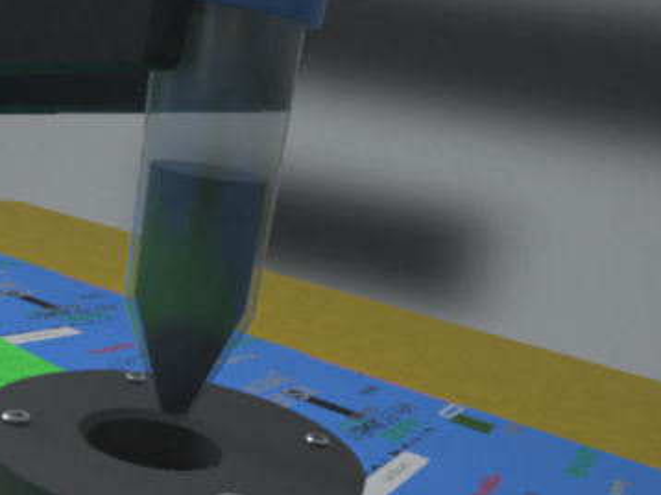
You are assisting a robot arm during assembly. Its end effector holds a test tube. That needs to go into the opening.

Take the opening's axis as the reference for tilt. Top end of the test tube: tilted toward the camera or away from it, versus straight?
Toward

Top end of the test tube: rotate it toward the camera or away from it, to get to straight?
Away

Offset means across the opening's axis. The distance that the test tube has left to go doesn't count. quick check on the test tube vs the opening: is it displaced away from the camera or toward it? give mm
away from the camera, 6.1 mm

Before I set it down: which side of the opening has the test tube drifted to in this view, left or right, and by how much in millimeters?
Right, 2.5 millimeters

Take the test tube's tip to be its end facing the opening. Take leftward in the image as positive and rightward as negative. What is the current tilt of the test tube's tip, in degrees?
-2°
